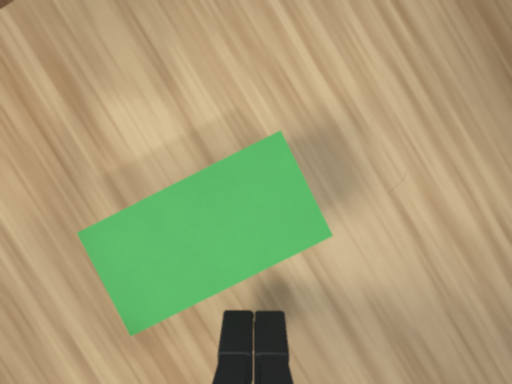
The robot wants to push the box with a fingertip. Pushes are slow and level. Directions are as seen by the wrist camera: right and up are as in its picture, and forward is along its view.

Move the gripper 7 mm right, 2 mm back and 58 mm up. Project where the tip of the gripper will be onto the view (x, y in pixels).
(272, 170)

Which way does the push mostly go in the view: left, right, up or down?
up

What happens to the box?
It slides, and turns counterclockwise by about 40° (seen from above).

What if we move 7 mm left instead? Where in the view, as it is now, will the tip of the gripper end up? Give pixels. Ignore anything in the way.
(234, 327)

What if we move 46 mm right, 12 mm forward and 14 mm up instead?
(366, 279)
